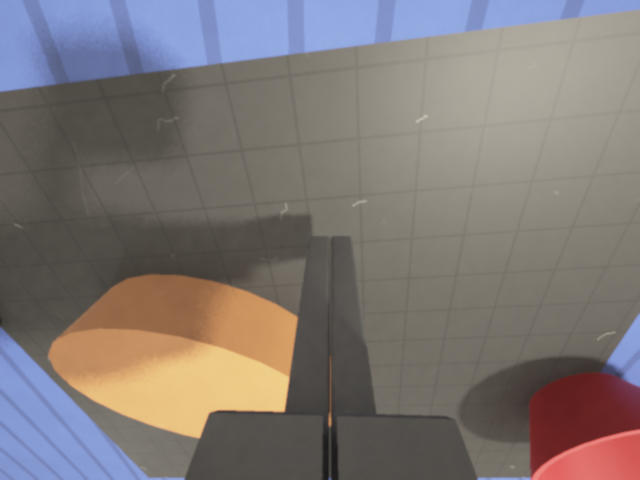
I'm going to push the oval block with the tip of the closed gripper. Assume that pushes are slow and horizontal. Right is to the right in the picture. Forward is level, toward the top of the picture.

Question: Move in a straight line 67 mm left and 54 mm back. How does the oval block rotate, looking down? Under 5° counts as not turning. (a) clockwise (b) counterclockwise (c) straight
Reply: b

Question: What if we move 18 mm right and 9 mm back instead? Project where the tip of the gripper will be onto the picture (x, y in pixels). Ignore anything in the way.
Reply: (373, 278)

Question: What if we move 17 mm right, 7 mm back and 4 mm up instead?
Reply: (372, 280)
